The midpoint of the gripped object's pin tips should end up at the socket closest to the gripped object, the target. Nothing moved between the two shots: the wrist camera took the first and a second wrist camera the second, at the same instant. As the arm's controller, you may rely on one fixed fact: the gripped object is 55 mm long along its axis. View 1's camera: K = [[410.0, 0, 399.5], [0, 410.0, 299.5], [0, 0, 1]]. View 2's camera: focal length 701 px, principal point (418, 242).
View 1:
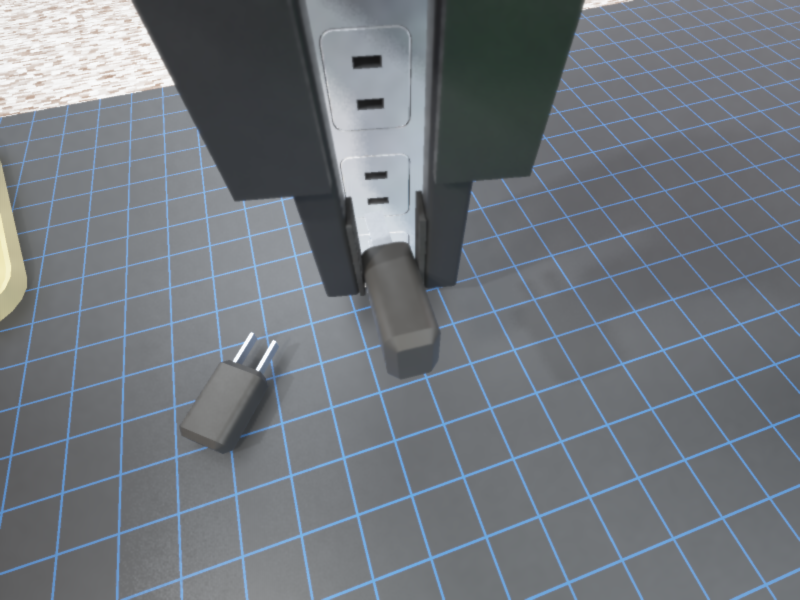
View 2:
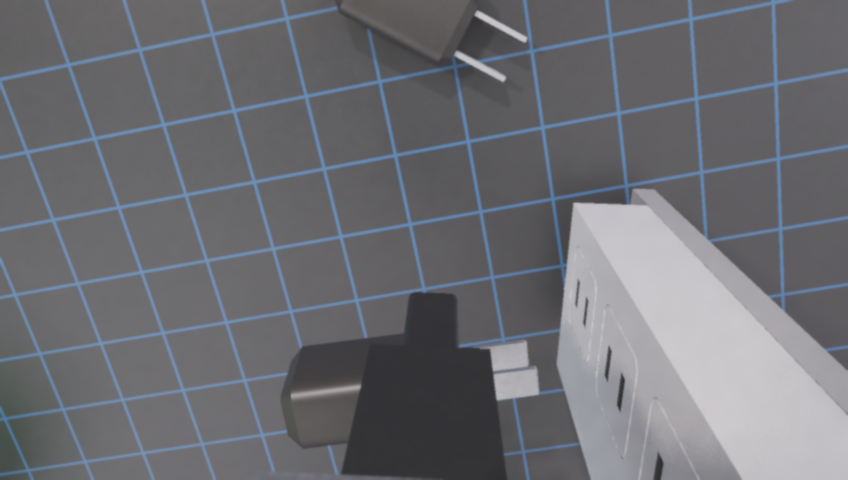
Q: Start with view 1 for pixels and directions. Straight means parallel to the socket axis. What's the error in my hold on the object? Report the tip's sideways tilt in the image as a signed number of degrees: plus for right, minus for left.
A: -9°

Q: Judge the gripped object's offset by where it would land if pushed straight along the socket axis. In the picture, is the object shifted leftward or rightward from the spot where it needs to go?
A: It's shifted leftward.

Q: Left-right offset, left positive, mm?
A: 2.0 mm

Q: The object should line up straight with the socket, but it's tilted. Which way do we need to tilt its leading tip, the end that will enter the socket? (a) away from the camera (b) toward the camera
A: b

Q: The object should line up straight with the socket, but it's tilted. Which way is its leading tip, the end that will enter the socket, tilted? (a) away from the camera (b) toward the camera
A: a
